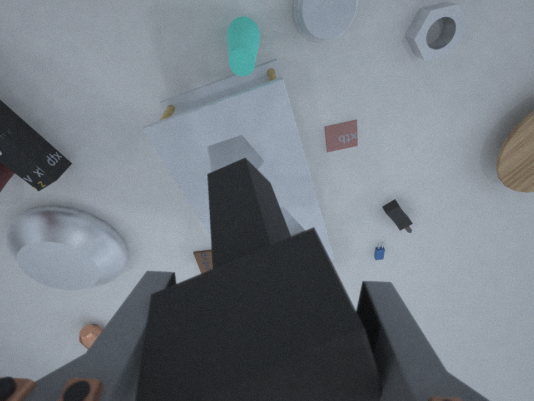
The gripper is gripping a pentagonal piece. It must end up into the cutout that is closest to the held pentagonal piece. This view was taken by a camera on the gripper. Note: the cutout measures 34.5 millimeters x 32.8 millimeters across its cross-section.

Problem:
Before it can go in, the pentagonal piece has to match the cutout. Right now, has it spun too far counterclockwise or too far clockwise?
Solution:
counterclockwise

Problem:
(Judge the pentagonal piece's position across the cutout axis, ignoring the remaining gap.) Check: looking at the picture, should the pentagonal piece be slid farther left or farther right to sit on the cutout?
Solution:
Farther left

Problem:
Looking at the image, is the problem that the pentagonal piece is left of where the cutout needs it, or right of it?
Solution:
It's right of it.

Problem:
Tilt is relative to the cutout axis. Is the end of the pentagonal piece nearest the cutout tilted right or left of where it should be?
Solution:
left

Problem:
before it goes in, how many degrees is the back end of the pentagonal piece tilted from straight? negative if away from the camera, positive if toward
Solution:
+3°
